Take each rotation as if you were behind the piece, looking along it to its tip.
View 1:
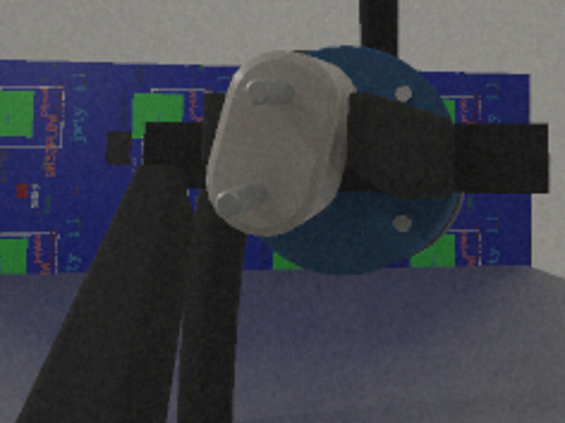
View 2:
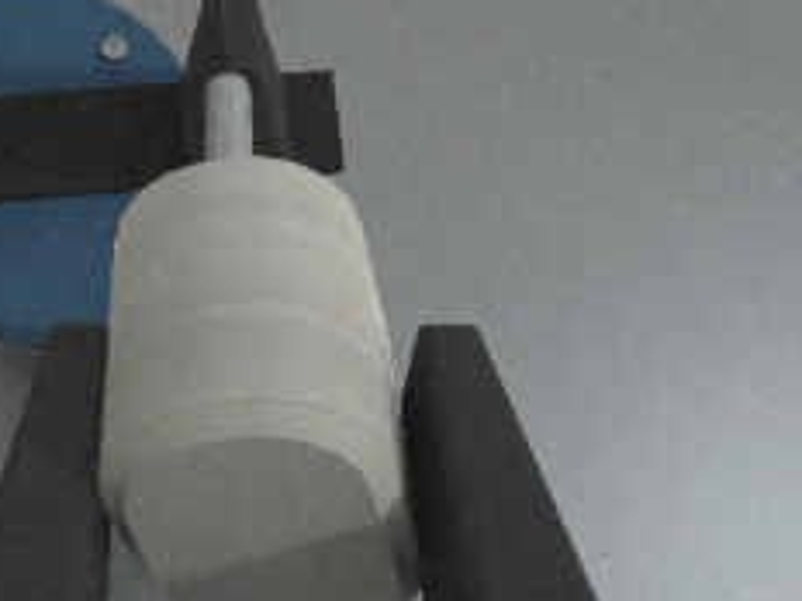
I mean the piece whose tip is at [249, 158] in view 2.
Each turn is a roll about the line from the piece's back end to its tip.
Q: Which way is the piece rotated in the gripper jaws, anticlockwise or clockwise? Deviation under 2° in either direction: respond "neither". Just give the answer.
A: anticlockwise
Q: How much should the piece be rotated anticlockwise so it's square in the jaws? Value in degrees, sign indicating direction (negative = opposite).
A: -15
